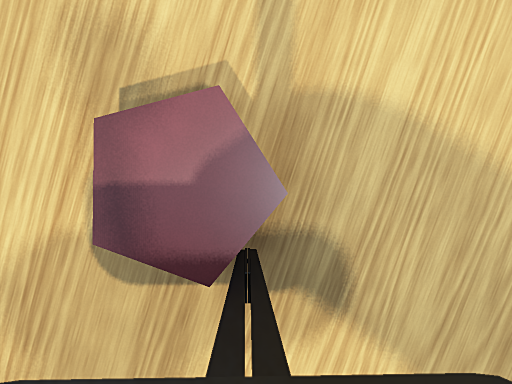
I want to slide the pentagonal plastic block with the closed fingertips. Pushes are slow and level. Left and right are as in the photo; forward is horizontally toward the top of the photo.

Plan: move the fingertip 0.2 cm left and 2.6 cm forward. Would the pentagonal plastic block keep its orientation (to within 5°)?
No

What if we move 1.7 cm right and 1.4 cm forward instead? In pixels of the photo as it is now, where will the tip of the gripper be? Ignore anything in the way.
(286, 230)
